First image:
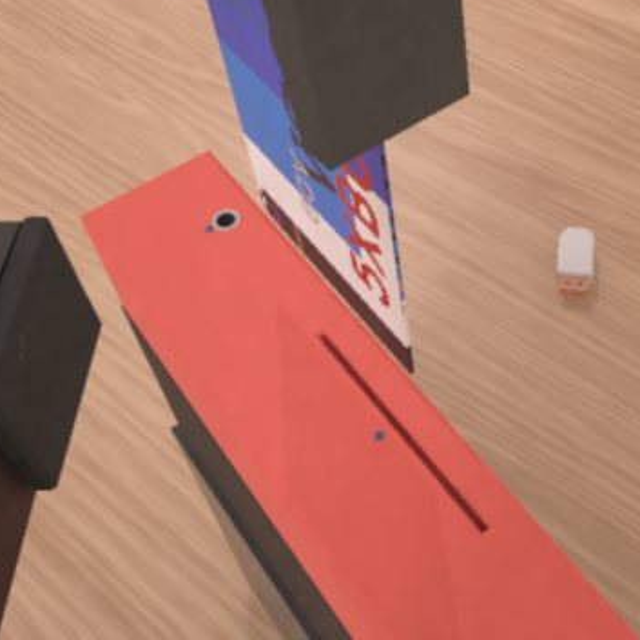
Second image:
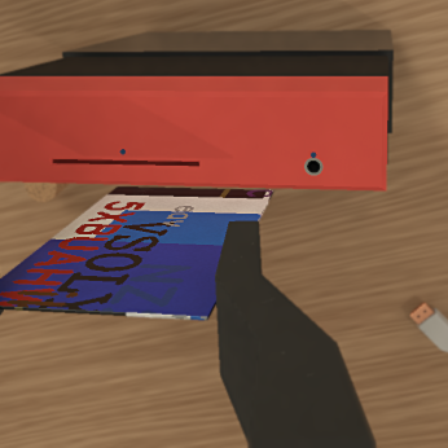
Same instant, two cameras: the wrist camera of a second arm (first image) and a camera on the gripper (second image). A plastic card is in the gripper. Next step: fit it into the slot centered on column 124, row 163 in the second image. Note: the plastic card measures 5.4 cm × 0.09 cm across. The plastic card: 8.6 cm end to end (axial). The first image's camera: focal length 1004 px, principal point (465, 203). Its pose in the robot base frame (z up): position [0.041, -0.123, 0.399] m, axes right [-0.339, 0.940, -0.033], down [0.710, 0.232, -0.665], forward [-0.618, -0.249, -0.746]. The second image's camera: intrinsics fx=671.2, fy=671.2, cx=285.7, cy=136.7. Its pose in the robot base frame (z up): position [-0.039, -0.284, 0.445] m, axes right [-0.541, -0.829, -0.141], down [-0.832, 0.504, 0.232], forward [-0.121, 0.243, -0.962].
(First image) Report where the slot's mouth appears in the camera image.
(397, 424)
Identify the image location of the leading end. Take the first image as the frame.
(334, 285)
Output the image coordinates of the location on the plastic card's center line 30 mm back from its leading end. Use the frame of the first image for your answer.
(312, 185)
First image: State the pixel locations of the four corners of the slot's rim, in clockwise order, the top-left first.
(319, 337), (325, 333), (486, 524), (479, 529)
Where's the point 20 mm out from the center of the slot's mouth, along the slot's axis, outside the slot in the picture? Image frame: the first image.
(387, 367)
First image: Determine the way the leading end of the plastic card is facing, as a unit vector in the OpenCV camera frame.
[0.03, 0.66, 0.75]
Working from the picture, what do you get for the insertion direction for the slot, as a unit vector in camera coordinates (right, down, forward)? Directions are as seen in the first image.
[0.03, 0.67, 0.75]
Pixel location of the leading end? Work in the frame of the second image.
(194, 189)
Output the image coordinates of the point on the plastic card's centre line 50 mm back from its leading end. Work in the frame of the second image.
(142, 246)
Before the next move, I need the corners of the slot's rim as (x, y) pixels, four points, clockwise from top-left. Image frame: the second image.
(53, 159), (196, 162), (196, 166), (53, 163)
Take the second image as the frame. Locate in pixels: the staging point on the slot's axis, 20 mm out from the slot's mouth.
(101, 179)
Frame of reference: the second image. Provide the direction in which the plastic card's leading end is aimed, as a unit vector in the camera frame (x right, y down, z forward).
[0.14, -0.23, 0.96]
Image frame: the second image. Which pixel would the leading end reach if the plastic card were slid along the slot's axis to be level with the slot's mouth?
(202, 180)
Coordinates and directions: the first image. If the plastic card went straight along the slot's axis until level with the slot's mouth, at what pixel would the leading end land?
(340, 315)
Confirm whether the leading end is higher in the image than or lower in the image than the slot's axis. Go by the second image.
Lower
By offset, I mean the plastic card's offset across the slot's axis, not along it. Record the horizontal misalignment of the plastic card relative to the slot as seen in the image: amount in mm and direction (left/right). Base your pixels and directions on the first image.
6.9 mm left
